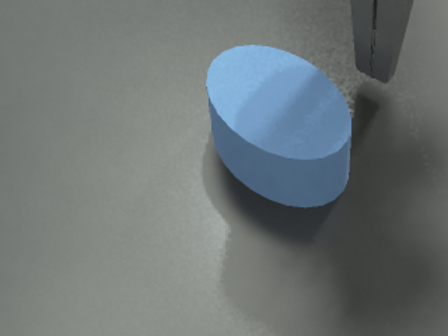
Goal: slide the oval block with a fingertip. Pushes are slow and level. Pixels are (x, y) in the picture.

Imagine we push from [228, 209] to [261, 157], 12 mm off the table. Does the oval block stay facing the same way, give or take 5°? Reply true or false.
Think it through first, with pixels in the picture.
In the picture, it goes mostly up.
The center of mass is at [278, 124]. Projected to the push's height, it's at [278, 130].
The push's line passes through the center of mass.
Pushing up, through the center of mass, slides it with almost no turn.
Answer: true
